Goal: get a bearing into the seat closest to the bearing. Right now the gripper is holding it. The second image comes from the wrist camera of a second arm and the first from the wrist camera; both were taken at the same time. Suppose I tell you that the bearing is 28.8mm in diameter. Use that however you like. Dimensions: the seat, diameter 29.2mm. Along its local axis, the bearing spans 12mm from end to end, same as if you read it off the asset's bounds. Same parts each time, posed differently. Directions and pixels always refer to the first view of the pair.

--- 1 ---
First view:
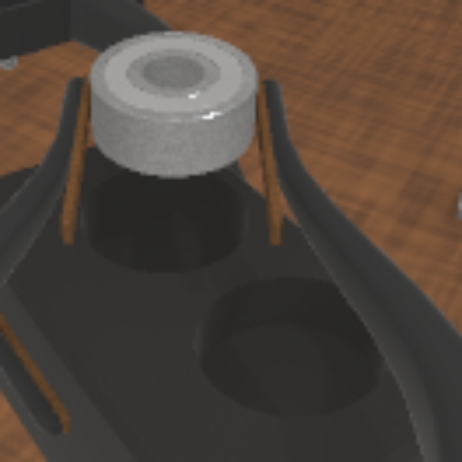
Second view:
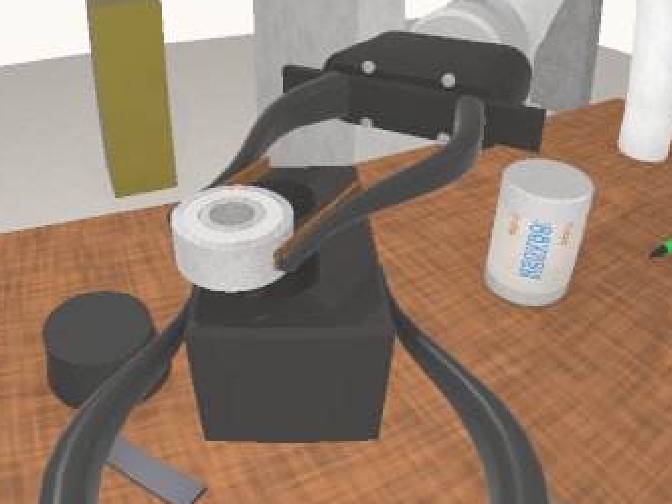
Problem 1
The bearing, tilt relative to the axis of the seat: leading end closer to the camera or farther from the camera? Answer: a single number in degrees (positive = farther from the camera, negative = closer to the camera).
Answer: 0
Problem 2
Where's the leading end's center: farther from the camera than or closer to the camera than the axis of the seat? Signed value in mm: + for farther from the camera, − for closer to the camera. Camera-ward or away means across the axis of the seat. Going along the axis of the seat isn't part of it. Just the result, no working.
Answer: 12.2

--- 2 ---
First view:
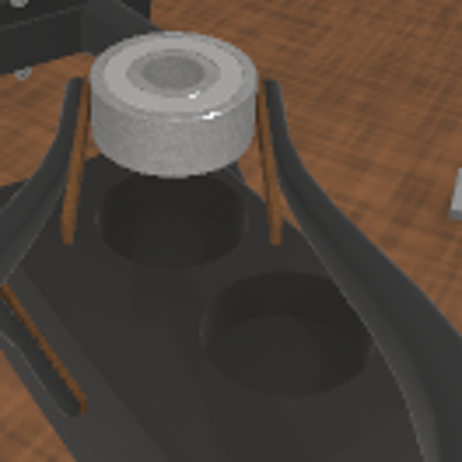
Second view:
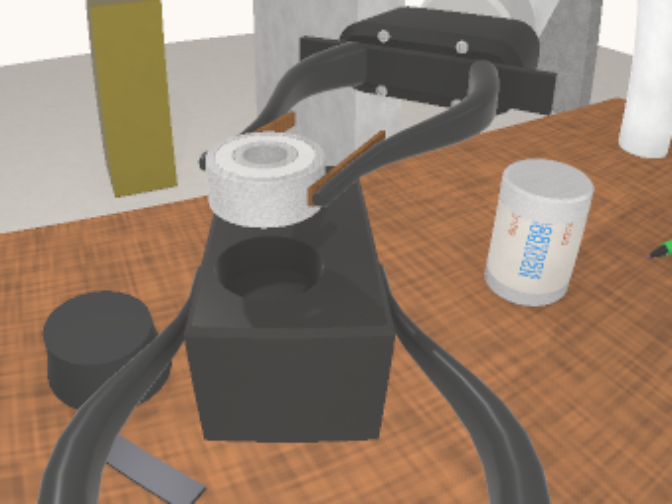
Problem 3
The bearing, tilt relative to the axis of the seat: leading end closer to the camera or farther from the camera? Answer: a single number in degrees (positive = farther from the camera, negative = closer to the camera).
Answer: 0
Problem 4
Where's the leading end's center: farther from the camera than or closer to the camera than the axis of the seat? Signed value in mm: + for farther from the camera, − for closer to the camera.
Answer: 0.0

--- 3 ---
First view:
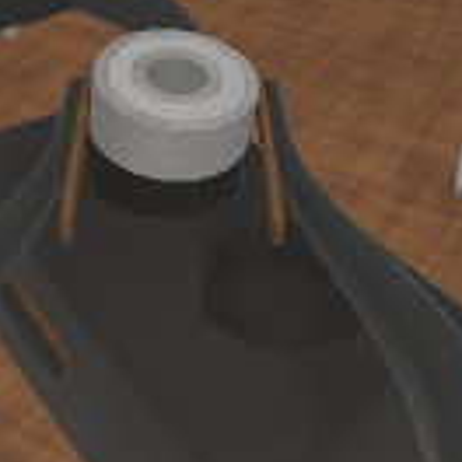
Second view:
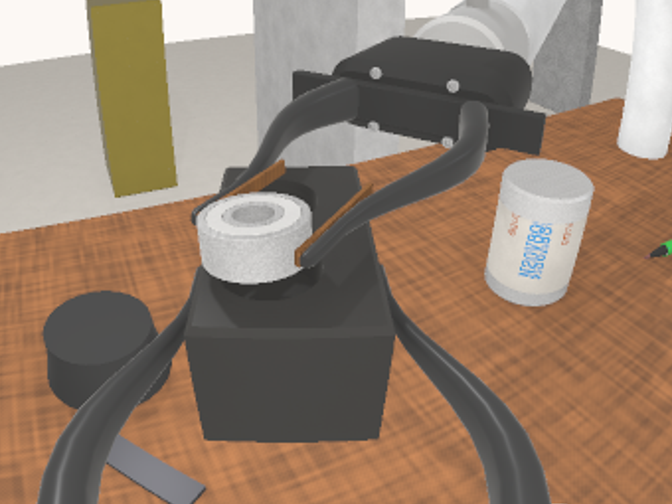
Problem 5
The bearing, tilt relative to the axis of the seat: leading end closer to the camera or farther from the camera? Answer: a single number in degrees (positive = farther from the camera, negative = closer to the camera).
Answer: 4
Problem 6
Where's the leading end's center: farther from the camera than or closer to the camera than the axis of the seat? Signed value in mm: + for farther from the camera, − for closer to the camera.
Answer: 3.8

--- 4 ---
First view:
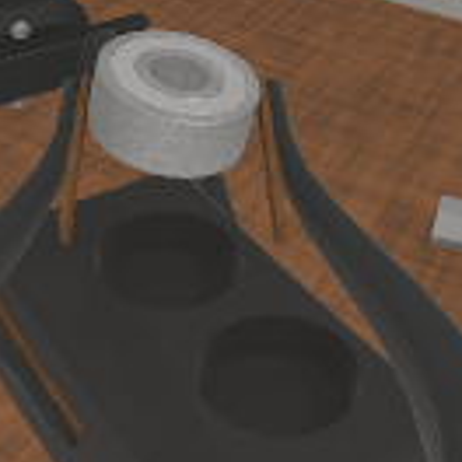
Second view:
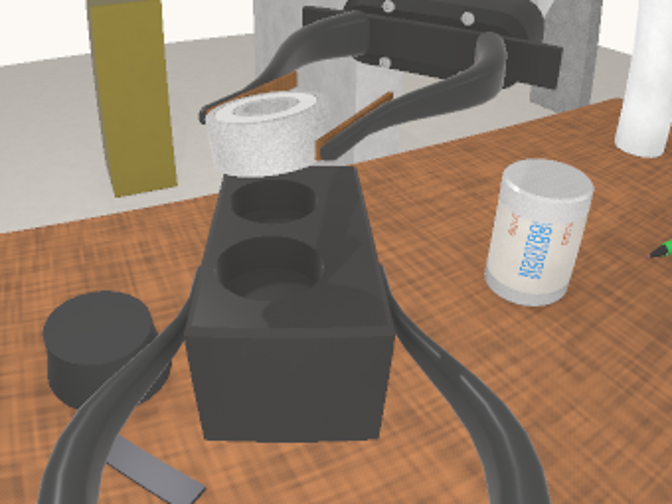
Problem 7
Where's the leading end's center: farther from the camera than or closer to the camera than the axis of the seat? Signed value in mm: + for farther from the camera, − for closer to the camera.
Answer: -1.0

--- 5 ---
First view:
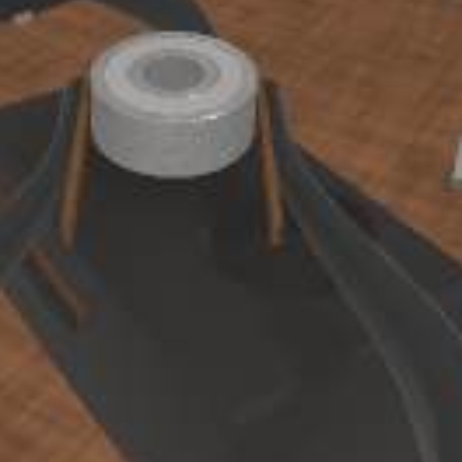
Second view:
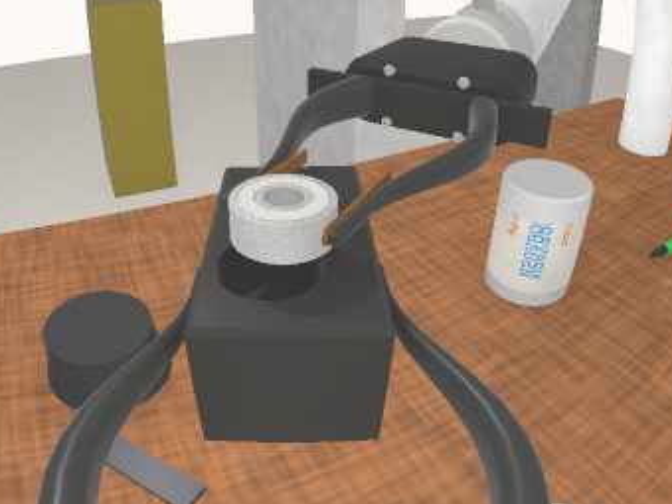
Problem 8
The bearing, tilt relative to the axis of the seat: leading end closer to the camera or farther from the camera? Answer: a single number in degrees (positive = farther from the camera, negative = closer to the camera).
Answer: 2
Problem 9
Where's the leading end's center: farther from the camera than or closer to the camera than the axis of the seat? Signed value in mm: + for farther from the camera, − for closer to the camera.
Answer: -7.1
